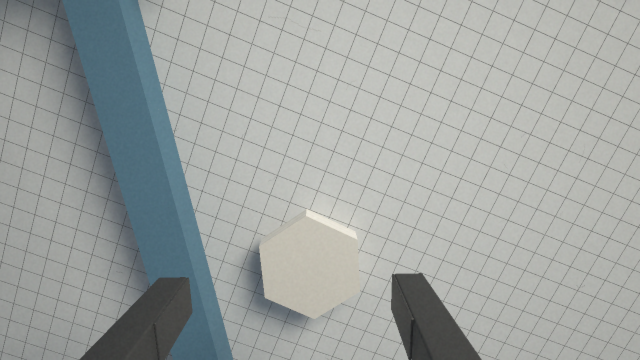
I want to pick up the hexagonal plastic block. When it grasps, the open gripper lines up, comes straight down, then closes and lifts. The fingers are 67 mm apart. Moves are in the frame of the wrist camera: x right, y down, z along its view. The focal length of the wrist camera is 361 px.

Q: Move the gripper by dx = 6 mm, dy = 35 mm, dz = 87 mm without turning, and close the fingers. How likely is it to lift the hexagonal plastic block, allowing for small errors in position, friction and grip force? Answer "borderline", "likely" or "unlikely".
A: unlikely
